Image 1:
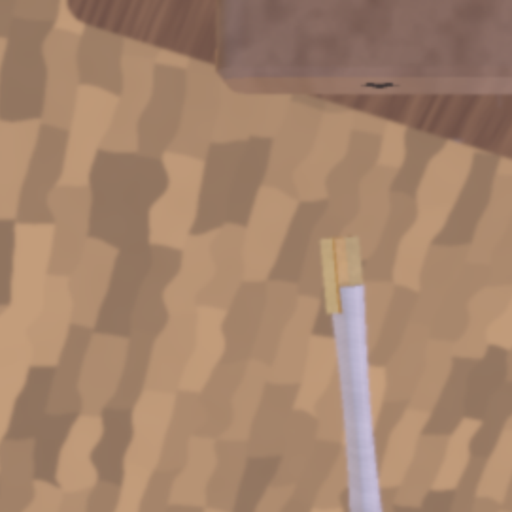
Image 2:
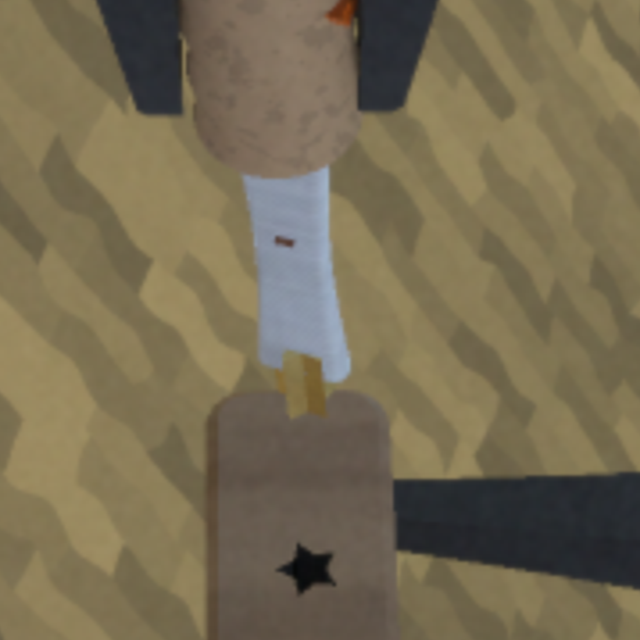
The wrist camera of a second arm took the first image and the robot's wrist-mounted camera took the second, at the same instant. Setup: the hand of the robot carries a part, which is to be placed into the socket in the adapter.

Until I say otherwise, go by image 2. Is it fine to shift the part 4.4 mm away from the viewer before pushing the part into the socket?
No. That move goes the wrong way. Tilt the part's back end 3° to the right and 5° away from the viewer, pivoting on its tip. Roll it 19° anticlockwise, as seen from its back end. Shift the part 4.4 mm toward the viewer. Then slide it straight in.
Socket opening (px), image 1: (379, 85)
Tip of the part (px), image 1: (341, 237)
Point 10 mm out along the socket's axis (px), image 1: (379, 170)
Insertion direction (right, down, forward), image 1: [0.00, -0.99, 0.12]
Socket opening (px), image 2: (308, 569)
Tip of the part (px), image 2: (308, 397)
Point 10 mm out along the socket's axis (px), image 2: (309, 501)
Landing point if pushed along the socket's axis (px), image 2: (306, 524)
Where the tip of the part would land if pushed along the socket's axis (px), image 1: (342, 85)
